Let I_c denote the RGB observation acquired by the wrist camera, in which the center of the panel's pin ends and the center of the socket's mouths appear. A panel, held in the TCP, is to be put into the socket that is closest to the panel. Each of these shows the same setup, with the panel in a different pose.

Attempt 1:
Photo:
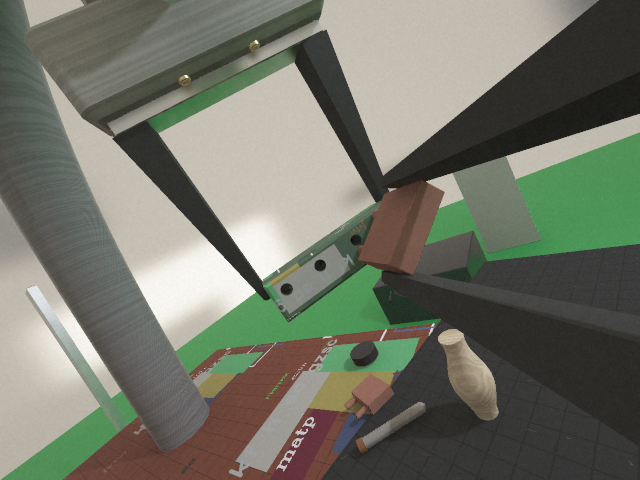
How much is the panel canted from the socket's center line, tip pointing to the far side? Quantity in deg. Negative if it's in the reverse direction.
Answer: 0

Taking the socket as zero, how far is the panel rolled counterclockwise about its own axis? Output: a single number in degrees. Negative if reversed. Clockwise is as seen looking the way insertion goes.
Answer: 33

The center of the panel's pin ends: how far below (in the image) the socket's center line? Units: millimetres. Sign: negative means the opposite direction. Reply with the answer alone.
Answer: 2

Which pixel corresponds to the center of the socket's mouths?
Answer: (371, 229)

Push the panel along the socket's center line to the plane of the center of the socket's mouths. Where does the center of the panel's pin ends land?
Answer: (369, 232)

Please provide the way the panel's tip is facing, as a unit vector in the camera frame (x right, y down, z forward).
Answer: [-0.22, 0.02, 0.98]

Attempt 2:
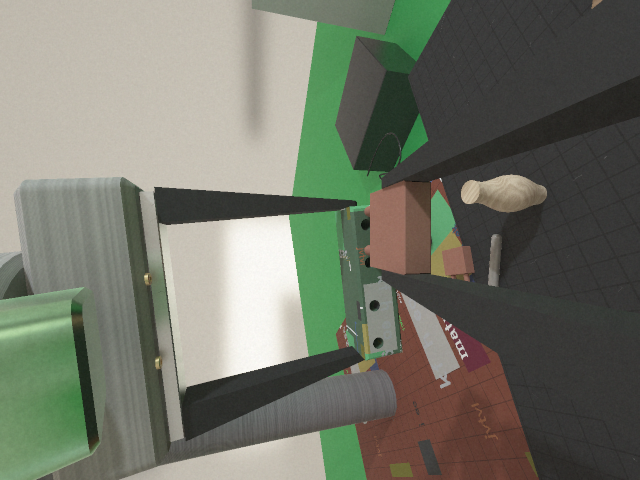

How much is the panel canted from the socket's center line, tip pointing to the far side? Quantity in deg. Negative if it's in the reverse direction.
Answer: 0

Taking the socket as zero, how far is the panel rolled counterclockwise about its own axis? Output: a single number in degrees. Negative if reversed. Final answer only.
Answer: -6

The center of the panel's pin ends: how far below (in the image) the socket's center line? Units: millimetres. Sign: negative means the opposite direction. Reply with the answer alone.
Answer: -6

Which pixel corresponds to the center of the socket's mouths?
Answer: (368, 243)

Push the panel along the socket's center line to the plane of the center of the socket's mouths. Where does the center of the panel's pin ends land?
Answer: (367, 231)

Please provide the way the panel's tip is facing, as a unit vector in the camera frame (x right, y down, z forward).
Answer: [-0.23, -0.01, 0.97]

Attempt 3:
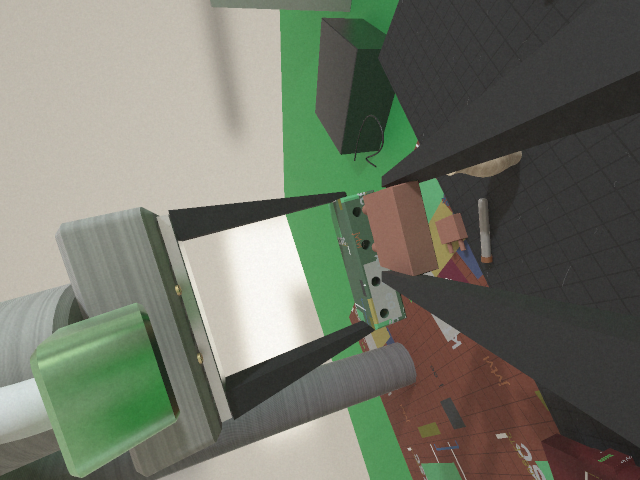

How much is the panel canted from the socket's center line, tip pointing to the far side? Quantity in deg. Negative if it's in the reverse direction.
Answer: 4

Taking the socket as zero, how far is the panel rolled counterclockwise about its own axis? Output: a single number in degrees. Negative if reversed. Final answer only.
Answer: 0

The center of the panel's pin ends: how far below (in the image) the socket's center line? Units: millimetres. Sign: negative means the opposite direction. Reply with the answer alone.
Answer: 0

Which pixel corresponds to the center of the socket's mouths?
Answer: (361, 228)

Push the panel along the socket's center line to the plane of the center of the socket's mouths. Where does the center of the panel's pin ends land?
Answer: (358, 229)

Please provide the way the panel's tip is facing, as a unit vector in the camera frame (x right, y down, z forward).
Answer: [-0.17, -0.05, 0.98]

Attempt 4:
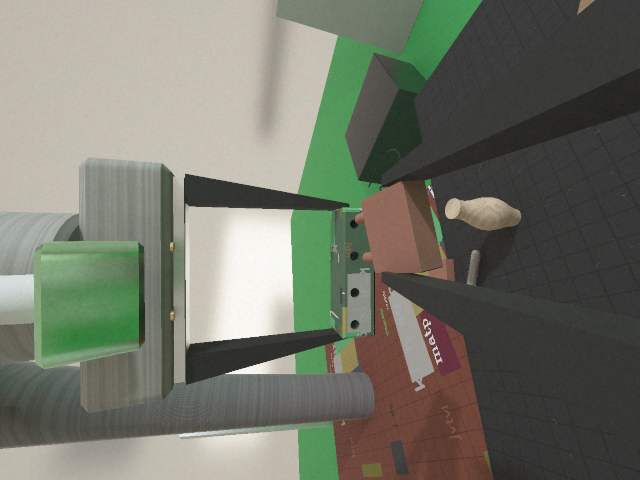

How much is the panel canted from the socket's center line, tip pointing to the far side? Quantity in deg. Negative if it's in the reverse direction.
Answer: -7

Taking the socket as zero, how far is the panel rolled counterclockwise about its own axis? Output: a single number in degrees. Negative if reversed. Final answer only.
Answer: 10

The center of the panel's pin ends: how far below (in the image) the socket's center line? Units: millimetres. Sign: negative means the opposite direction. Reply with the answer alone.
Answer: -1

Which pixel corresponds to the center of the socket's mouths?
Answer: (354, 240)

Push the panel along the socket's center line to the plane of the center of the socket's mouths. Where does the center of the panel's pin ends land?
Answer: (344, 238)

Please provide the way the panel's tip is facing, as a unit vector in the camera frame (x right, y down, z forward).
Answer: [-0.35, 0.11, 0.93]
